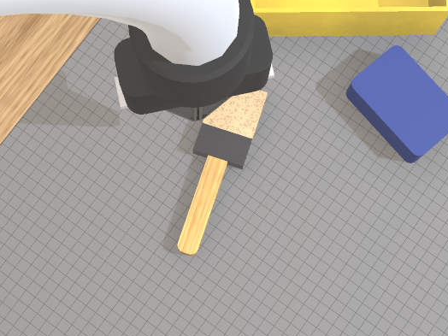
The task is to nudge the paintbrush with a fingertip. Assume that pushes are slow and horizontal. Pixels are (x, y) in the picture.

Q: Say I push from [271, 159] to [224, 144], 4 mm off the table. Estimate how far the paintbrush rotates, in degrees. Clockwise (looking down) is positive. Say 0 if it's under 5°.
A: -19
